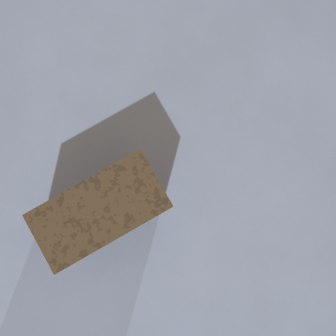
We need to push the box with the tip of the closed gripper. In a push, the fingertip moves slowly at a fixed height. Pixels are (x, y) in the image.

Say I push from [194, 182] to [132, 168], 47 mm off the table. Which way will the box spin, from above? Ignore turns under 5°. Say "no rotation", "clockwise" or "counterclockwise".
counterclockwise
